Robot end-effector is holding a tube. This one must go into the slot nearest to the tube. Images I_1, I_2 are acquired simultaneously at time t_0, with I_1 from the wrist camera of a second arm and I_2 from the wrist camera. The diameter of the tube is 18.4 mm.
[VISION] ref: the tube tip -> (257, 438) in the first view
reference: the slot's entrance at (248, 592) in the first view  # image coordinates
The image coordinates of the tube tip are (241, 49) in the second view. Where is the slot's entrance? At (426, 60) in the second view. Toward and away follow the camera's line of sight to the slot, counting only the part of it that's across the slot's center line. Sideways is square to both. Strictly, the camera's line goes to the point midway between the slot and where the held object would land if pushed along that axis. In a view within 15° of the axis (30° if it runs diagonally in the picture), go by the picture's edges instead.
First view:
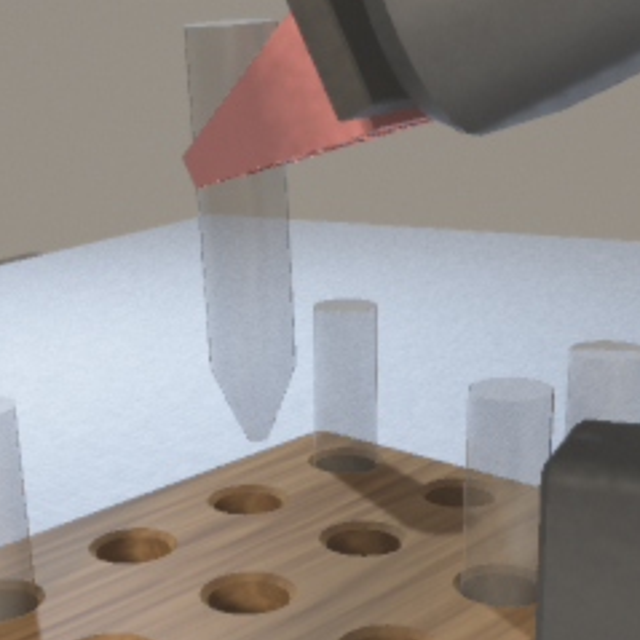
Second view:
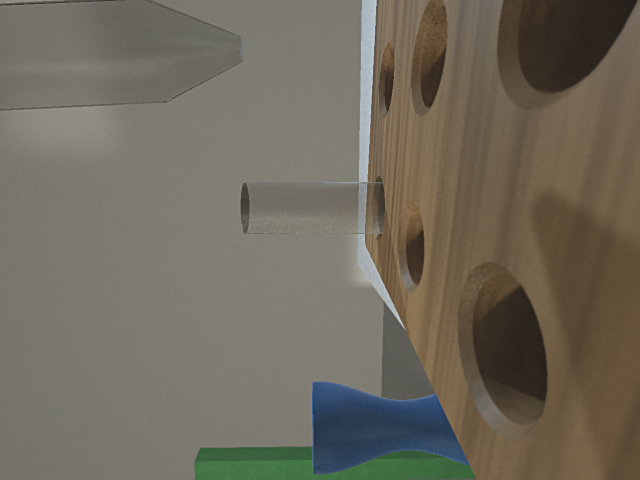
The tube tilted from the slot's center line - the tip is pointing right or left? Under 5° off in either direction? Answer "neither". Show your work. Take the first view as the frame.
Tip at (257, 438)
50 mm back along its center line: (243, 209)
If it were straight, that would be at (249, 206)
The difference has a component of 7.0 px left
At about 4.91 px/mm, that's 7.0 / 4.91 = 1.4 mm
Its rear end leans asin(1.4 / 50) = 2° that way, so its tip points right
Answer: neither
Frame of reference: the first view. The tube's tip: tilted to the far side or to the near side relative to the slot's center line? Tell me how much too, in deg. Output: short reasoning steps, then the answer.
If it were straight, the tube would be seen about 71° from end-on
It's seen about 68° from end-on
Its rear end leans 71 - 68 = 3° to the near side, so its tip points to the far side
Answer: far side, 3°
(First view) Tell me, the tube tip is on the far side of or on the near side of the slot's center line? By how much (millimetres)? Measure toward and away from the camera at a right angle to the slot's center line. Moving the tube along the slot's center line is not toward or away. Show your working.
The first view: tip at (257, 438), slot at (248, 592)
The second view: tip at (241, 49), slot at (426, 60)
Let g be the gap along the axis, d the offset away from the first view's camera, and s the offset to the right in the first view
s ≈ 3.3 mm
In the first view it looks 33.6 mm out along the axis: 0.9 g + 0.44 d = 33.6
In the second view it looks -1.6 mm across the axis (down is positive): -0.58 d - 0.81 s = -1.6
Solving: g = 38.2 mm, d = -1.8 mm
Answer: near side, 1.8 mm
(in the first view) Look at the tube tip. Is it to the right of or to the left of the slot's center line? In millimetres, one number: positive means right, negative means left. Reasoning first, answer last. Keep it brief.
Tip at (257, 438), slot at (248, 592)
Gap along the axis ≈ 38.3 mm
Pushed straight in, it lands at (263, 595)
Its miss has a component of 14.5 px right
Scale that way ≈ 4.32 px/mm
Offset = 14.5 / 4.32 = 3.4 mm
Answer: 3.4
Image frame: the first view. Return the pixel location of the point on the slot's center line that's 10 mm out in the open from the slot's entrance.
(246, 553)
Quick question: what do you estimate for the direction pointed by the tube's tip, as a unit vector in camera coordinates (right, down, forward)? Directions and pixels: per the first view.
[0.06, 0.91, 0.40]
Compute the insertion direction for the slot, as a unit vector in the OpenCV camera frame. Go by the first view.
[0.04, 0.93, 0.36]
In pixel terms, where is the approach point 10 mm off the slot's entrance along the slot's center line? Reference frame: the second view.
(379, 59)
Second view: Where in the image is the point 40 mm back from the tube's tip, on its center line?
(36, 58)
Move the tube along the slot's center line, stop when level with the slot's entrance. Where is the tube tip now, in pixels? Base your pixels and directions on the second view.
(432, 51)
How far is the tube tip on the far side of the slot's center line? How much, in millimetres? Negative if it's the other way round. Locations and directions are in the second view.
-3.5
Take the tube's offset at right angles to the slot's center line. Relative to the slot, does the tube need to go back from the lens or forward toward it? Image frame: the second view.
Back from the lens, 3.5 mm.
